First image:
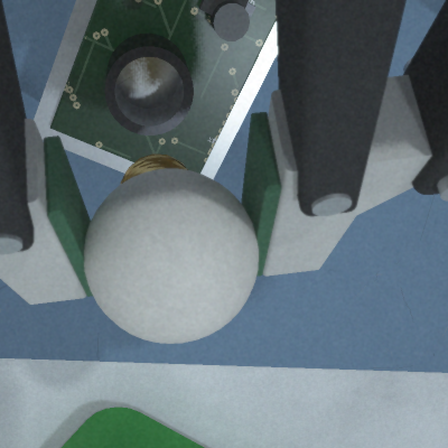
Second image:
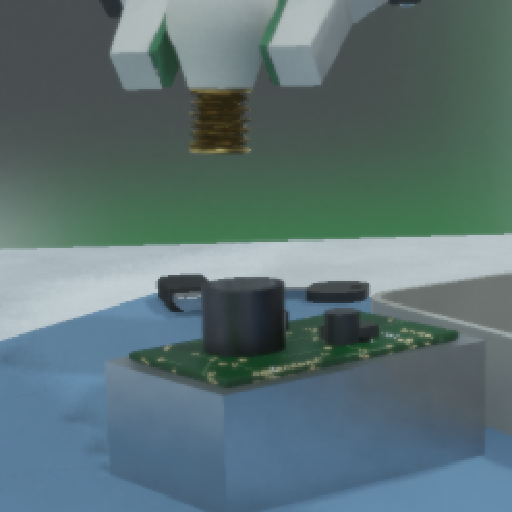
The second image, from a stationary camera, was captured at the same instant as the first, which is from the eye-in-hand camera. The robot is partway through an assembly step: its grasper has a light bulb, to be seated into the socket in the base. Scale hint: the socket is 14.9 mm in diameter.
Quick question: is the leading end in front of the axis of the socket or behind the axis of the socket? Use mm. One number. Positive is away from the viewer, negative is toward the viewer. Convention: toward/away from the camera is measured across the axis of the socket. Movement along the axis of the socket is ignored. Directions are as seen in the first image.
+10
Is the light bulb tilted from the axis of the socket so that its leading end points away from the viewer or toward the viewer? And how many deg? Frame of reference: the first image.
4 degrees away
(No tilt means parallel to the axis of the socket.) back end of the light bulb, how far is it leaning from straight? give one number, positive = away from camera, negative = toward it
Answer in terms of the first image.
-4°
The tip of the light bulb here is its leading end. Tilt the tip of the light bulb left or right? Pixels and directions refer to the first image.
Right
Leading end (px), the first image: [157, 190]
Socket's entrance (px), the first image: [149, 92]
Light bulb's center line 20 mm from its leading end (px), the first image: [166, 231]
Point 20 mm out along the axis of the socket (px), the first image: [152, 119]
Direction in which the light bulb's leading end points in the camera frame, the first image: [-0.11, -0.44, 0.89]
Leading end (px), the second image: [218, 151]
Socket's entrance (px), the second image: [242, 284]
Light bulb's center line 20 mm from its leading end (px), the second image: [221, 58]
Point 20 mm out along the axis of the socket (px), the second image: [239, 197]
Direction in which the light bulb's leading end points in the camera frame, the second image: [0.00, 0.97, 0.25]
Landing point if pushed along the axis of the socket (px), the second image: [223, 292]
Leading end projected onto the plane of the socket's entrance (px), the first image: [152, 135]
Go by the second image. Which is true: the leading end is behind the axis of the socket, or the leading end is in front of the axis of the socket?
In front
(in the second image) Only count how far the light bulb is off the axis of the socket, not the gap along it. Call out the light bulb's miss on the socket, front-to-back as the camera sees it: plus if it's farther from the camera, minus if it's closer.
-8 mm
